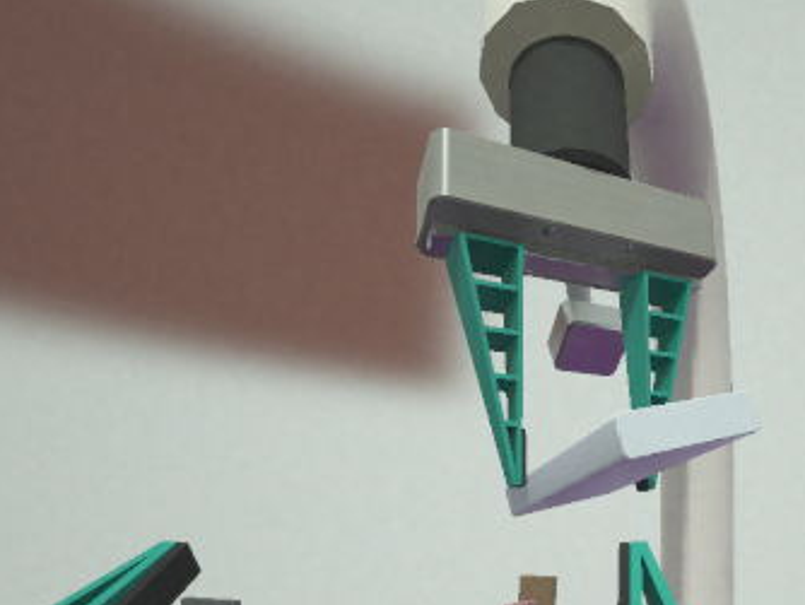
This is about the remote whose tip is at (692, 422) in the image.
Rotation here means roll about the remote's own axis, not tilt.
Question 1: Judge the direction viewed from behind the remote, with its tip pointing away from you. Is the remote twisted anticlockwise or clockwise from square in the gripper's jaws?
Clockwise
